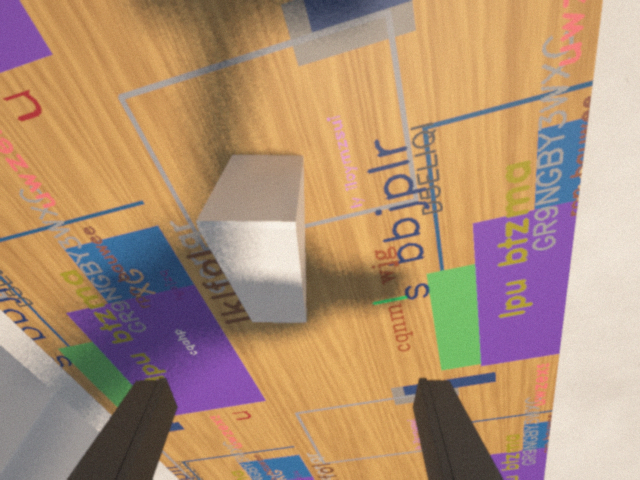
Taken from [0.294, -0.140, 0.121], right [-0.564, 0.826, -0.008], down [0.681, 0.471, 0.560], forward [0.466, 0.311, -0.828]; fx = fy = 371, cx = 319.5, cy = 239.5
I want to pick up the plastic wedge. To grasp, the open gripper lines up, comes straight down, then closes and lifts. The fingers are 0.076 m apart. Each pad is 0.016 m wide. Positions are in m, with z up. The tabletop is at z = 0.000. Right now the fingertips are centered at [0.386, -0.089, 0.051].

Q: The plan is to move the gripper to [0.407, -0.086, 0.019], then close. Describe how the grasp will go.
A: The fingers miss it, and close on air.

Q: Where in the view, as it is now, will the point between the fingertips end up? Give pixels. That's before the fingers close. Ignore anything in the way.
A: [275, 350]

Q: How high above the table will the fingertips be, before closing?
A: 0.019 m

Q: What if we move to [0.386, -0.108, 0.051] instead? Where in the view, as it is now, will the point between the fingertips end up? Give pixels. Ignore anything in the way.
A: [238, 369]

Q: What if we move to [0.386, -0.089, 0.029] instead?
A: [297, 337]

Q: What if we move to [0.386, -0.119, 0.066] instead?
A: [188, 402]

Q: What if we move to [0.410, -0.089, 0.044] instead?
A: [258, 408]

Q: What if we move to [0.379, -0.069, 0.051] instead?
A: [358, 402]

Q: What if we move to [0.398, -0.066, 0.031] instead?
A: [329, 380]

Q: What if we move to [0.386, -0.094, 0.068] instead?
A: [273, 440]

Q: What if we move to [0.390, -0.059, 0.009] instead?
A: [351, 333]
